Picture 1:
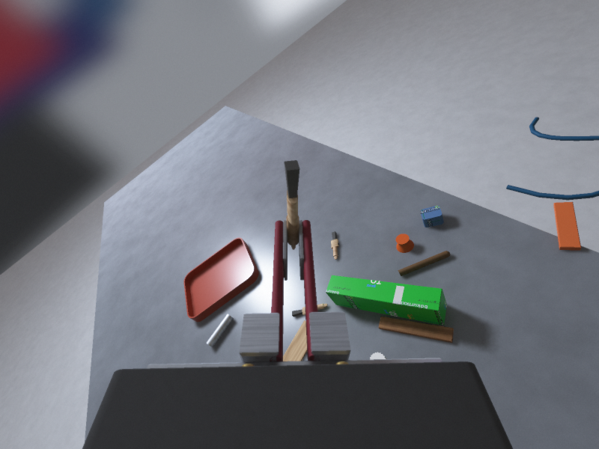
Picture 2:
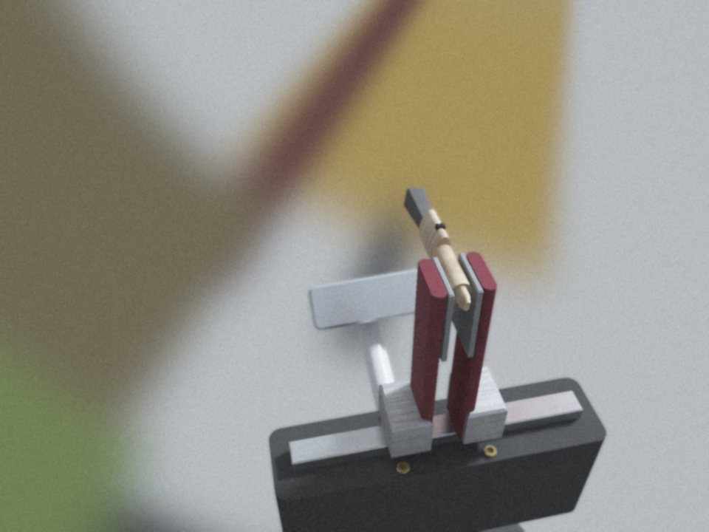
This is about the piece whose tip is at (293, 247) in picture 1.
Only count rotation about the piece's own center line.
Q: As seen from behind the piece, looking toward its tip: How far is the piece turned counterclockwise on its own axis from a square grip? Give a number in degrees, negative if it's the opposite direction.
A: +9
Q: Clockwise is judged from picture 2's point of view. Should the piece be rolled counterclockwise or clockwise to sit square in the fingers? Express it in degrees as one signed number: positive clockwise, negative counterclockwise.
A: -9
